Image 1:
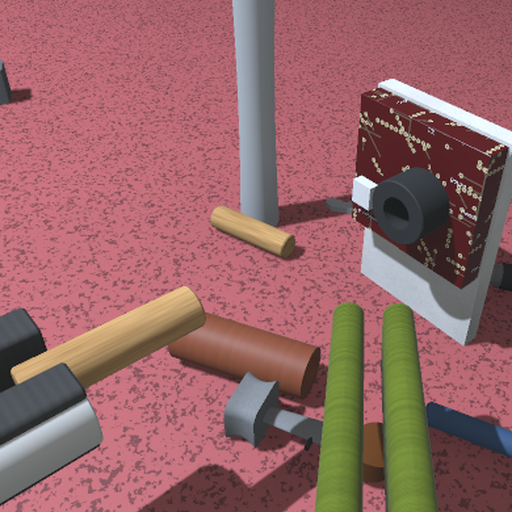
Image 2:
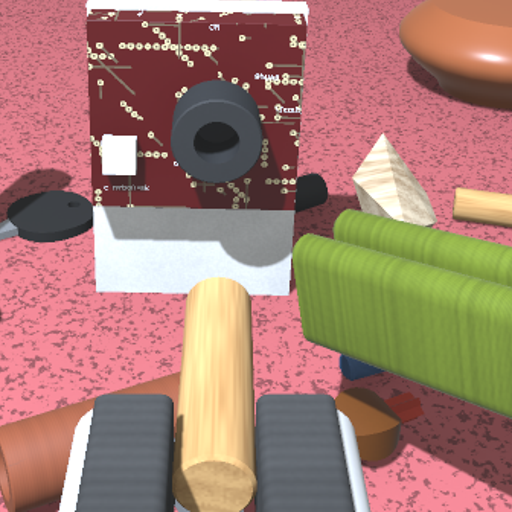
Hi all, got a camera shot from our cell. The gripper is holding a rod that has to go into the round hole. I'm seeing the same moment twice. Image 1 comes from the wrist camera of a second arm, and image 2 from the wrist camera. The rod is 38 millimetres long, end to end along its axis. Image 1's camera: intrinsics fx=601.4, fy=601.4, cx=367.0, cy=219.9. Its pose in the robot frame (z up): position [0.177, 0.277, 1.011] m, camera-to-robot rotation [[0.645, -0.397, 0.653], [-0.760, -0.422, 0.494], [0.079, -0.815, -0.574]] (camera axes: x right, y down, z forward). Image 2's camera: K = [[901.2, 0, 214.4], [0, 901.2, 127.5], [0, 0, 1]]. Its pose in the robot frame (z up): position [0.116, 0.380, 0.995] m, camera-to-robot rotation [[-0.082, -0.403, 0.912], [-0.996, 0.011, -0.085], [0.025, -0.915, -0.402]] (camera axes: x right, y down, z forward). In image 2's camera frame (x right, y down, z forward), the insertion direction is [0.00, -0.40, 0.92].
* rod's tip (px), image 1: (194, 305)
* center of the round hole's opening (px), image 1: (396, 213)
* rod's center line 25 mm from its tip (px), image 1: (87, 359)
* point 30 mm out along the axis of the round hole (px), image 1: (322, 252)
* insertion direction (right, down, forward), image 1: [0.71, -0.36, 0.61]
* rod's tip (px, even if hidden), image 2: (218, 302)
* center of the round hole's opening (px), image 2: (216, 143)
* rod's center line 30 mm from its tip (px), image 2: (215, 441)
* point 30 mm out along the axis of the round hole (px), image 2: (217, 205)
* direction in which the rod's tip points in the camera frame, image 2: [0.02, -0.42, 0.91]
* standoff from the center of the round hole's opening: 69.4 mm
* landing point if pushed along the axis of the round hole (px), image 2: (217, 126)
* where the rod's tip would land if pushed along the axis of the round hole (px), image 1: (397, 202)
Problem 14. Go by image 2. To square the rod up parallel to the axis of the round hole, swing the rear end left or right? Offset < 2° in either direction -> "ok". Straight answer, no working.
ok
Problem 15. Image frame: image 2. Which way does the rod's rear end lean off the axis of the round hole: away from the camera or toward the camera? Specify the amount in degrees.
away, 1°
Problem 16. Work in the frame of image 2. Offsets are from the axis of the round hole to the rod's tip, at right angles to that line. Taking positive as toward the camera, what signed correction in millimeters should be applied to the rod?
-4.2 mm
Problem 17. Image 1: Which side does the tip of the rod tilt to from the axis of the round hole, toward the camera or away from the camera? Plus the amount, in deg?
toward, 1°
